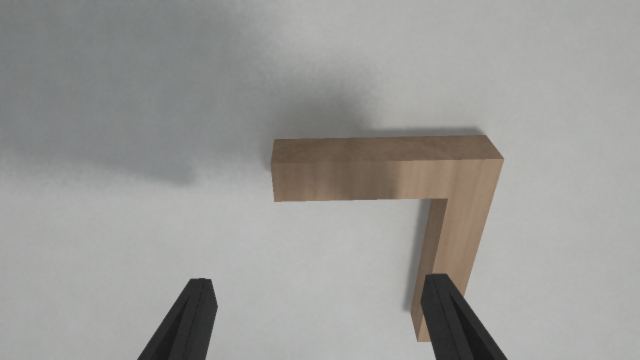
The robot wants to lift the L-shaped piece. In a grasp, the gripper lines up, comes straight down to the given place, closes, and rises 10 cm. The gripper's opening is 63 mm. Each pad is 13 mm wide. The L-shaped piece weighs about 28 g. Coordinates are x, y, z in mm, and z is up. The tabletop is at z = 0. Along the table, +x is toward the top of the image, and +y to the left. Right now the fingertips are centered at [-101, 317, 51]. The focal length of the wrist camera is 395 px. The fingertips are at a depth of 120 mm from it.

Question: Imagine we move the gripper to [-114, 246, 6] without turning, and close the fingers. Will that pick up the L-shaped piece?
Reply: Yes.
